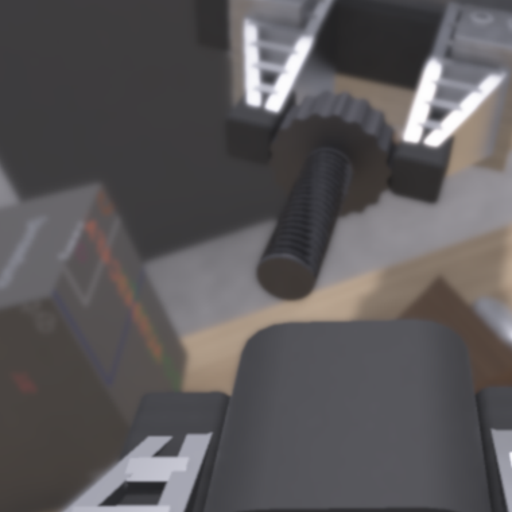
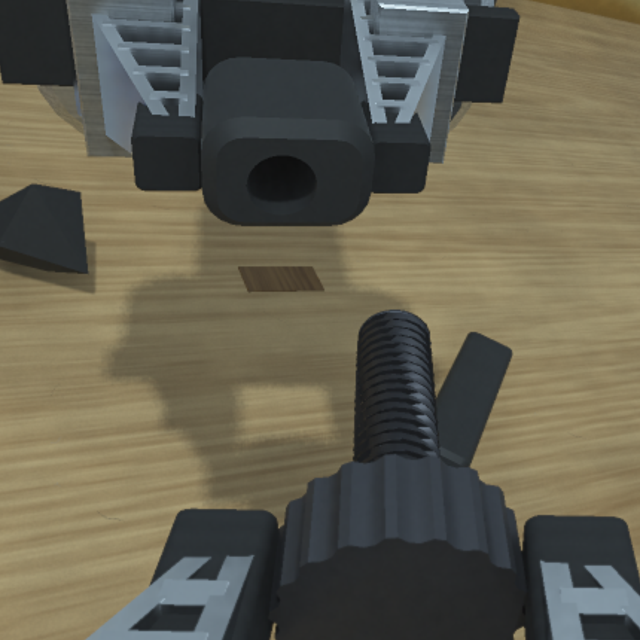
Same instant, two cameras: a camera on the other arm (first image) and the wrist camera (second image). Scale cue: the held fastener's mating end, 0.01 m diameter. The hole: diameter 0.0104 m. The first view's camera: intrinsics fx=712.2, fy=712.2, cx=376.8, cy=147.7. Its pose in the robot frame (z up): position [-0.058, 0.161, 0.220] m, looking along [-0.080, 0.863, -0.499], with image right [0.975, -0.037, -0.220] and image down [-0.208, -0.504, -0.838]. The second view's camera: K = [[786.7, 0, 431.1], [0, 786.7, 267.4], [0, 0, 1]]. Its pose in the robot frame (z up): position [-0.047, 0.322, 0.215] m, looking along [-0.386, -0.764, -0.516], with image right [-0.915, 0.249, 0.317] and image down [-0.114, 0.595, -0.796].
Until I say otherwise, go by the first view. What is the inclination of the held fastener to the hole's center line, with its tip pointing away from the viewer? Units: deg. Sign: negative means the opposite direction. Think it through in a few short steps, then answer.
Tip at [284, 280]
30 mm back along its center line: [327, 172]
If it were straight, that would be at [303, 176]
The difference has a component of 7.4 px toward the viewer
At about 4.45 px/mm, that's 7.4 / 4.45 = 1.7 mm
Its rear end leans asin(1.7 / 30) = 3° that way, so its tip points away from the viewer
So: 3
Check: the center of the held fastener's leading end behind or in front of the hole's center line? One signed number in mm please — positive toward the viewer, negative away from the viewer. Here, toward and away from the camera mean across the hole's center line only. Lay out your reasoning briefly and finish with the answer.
The first view: tip at [284, 280], hole at [367, 371]
The second view: tip at [393, 336], hole at [282, 185]
Let g be the gap along the axis, d the offset away from the first view's camera, and s the offset to the right in the first view
s ≈ -12.2 mm
In the first view it looks 13.1 mm out along the axis: 0.74 g - 0.67 d - 0.06 s = 13.1
In the second view it looks 21.4 mm out along the axis: 0.52 g + 0.85 d + 0.02 s = 21.4
Solving: g = 25.6 mm, d = 9.8 mm
So: -9.8
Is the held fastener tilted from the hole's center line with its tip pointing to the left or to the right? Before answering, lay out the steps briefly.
Tip at [284, 280]
30 mm back along its center line: [327, 172]
If it were straight, that would be at [303, 176]
The difference has a component of 23.9 px to the right
At about 5.28 px/mm, that's 23.9 / 5.28 = 4.5 mm
Its rear end leans asin(4.5 / 30) = 9° that way, so its tip points to the left
So: Left
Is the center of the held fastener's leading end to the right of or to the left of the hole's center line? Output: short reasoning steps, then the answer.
Tip at [284, 280], hole at [367, 371]
Gap along the axis ≈ 25.7 mm
Pushed straight in, it lands at [259, 417]
Its miss has a component of 101.8 px to the left
Scale that way ≈ 8.35 px/mm
Offset = 101.8 / 8.35 = 12.2 mm
So: Left
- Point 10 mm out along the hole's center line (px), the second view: [286, 223]
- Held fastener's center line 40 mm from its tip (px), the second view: [400, 613]
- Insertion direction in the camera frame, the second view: [-0.21, -0.60, 0.77]
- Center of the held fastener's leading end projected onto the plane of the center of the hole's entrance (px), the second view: [366, 228]
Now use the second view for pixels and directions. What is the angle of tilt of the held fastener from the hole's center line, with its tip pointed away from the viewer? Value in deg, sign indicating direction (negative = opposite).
4
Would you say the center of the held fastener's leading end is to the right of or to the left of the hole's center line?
Right
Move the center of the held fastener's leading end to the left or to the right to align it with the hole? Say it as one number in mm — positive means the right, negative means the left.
-11.5
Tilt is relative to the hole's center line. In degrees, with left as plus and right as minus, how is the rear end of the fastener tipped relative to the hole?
+8°
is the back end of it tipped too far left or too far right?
left
